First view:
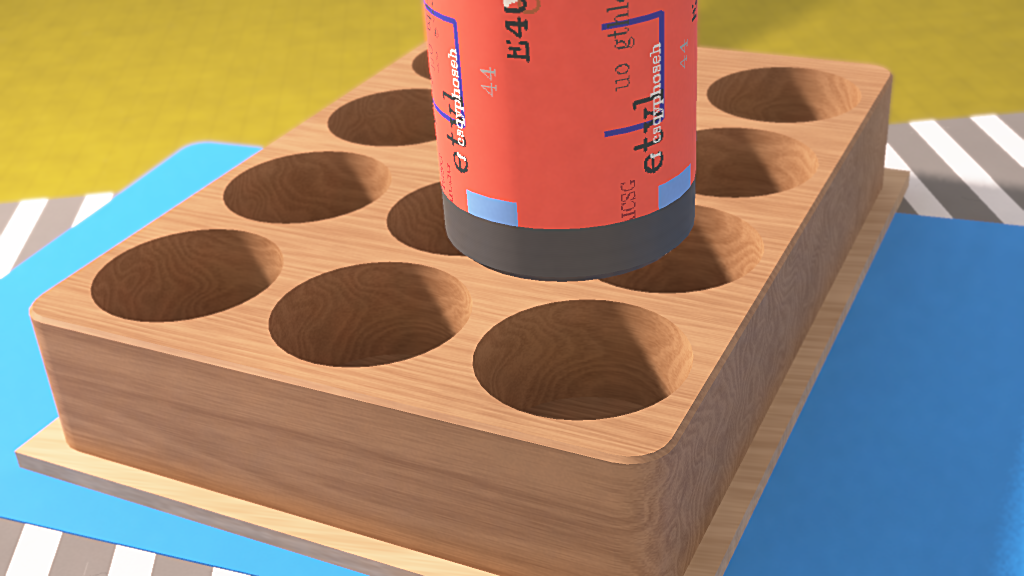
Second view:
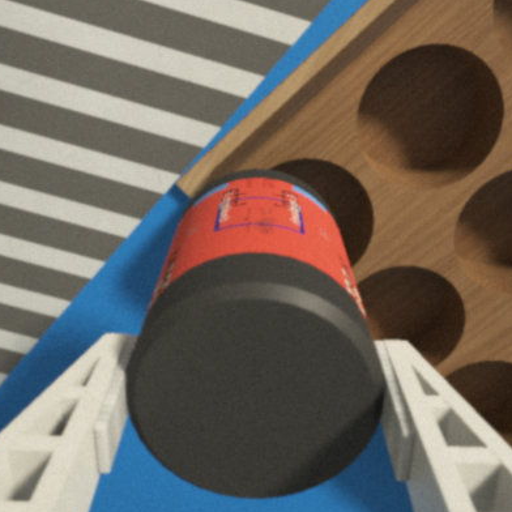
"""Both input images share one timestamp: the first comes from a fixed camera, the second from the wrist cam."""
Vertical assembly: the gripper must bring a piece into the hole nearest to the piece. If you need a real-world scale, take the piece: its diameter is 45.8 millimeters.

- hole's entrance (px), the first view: (582, 355)
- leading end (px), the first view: (569, 226)
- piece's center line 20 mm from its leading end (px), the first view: (565, 125)
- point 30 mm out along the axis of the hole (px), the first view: (577, 230)
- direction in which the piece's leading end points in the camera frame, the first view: [0.06, 0.87, 0.49]
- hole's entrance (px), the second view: (305, 224)
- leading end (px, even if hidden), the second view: (257, 245)
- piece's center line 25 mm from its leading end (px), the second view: (256, 283)
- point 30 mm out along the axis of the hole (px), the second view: (311, 258)
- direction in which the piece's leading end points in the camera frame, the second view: [0.02, -0.39, 0.92]
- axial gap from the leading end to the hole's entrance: 40 mm
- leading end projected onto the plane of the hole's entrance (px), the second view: (259, 201)
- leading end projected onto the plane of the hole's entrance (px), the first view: (576, 404)
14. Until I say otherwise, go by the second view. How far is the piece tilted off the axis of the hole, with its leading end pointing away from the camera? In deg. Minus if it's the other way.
0
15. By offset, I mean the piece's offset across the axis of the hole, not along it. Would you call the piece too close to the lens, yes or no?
Yes
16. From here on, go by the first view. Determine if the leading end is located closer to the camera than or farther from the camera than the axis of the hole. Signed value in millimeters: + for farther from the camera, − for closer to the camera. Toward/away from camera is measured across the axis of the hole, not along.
-18
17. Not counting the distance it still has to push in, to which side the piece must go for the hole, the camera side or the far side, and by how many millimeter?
To the far side, 18 mm.
